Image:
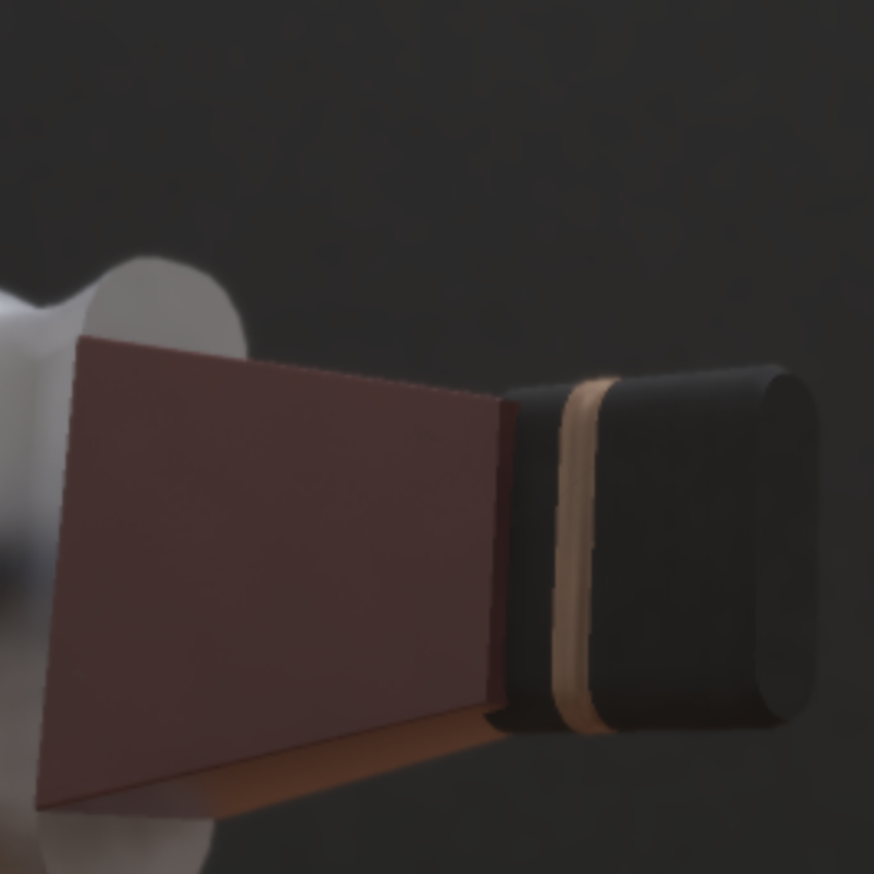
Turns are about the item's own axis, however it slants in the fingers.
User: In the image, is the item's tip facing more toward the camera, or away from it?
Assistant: Toward
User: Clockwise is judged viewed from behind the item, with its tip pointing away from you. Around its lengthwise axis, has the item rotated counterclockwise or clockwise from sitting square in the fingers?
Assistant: Counterclockwise
